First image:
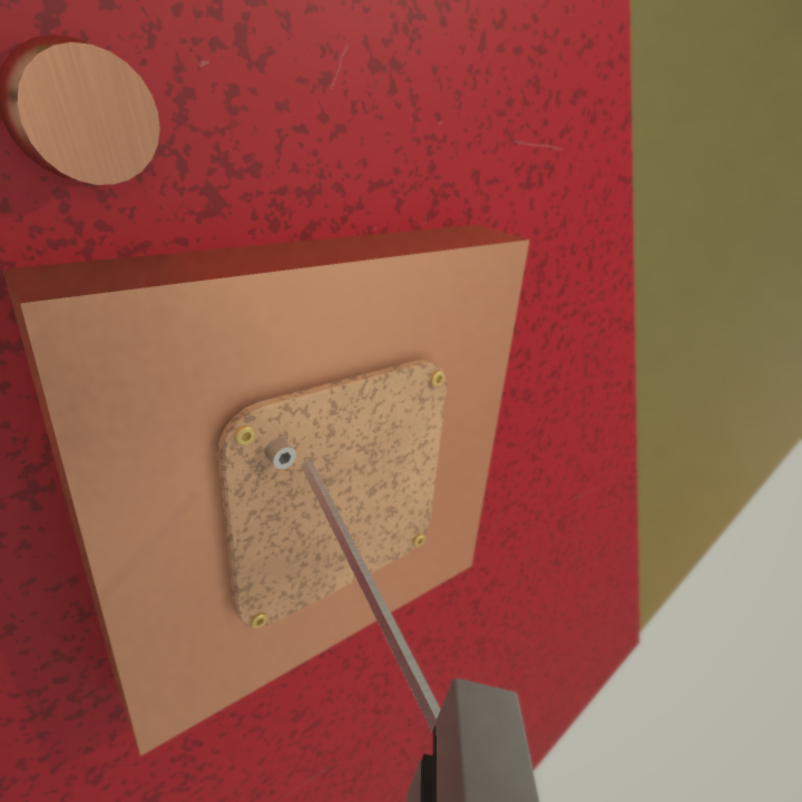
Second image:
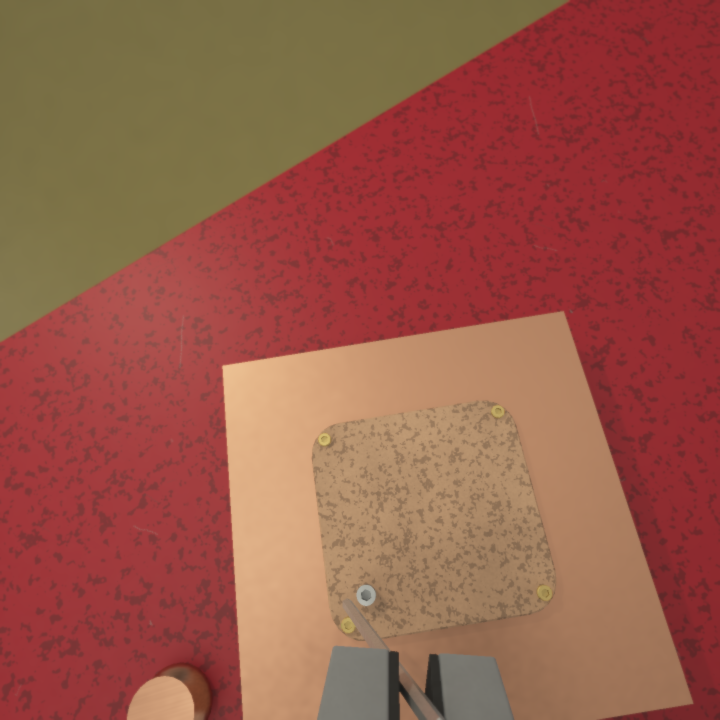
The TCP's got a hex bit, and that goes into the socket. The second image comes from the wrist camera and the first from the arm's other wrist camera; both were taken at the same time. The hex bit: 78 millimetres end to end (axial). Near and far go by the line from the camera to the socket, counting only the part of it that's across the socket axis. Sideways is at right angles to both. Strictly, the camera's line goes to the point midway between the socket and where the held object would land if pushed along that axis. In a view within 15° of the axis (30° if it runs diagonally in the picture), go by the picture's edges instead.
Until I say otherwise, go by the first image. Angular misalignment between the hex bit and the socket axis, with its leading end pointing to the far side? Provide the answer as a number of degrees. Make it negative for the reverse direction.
-6
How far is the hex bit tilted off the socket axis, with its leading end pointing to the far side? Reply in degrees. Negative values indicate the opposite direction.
-6
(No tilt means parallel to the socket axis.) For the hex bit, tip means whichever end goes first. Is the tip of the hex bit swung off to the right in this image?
Yes.
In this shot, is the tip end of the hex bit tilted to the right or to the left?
It's tilted to the right.
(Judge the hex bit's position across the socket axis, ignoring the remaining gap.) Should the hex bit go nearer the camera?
No
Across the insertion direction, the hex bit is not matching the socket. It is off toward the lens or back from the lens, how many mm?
Toward the lens, 4.6 mm.
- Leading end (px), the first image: [307, 465]
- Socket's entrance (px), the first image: [284, 458]
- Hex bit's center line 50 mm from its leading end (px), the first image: [415, 679]
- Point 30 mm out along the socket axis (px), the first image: [354, 530]
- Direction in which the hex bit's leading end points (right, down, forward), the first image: [-0.46, -0.63, 0.63]
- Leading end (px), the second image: [346, 603]
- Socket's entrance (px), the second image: [366, 595]
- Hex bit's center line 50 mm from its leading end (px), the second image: [389, 662]
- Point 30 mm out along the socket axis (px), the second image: [361, 605]
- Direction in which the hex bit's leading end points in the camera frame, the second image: [-0.19, 0.24, 0.95]
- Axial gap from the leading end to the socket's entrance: 11.7 mm
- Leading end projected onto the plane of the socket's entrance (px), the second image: [349, 599]
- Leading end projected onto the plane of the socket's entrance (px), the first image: [282, 440]
